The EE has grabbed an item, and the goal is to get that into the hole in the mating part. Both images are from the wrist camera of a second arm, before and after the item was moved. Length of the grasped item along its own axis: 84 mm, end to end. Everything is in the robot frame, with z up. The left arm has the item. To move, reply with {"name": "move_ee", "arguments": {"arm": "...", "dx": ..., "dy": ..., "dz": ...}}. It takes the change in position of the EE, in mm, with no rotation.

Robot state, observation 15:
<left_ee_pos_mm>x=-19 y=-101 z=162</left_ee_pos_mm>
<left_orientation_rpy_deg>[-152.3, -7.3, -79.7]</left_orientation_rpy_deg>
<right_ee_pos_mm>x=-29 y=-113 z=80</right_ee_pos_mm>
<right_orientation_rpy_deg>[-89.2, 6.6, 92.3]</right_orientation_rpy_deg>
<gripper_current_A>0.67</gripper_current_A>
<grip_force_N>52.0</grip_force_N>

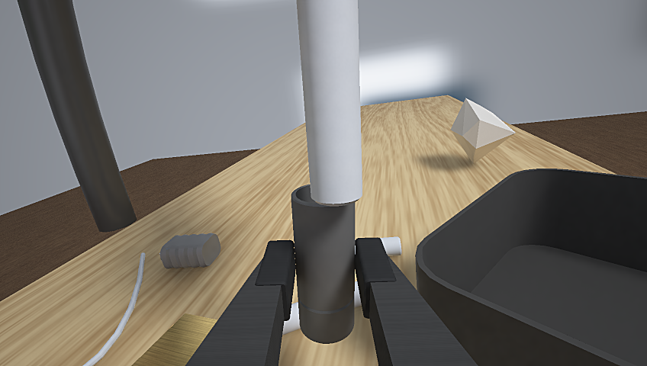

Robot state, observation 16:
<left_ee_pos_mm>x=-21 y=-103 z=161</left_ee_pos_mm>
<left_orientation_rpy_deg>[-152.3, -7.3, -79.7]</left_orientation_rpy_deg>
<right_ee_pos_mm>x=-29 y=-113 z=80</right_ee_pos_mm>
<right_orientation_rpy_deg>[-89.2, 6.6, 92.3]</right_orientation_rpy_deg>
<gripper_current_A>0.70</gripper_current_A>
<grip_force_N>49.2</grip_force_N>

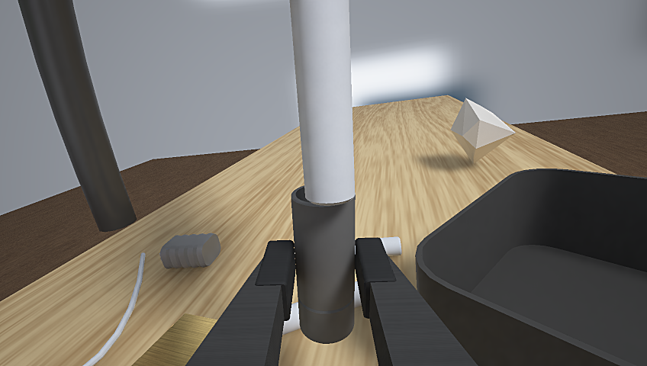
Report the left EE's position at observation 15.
x=-19 y=-101 z=162
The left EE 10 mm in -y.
{"name": "move_ee", "arguments": {"arm": "left", "dx": 0, "dy": -10, "dz": 0}}
